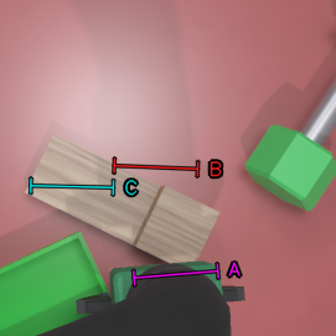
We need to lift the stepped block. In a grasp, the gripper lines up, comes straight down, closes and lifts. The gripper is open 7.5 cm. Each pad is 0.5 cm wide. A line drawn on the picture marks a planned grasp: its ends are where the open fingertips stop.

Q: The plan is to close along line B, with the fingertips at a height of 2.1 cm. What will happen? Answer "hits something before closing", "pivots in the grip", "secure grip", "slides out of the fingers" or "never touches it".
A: never touches it
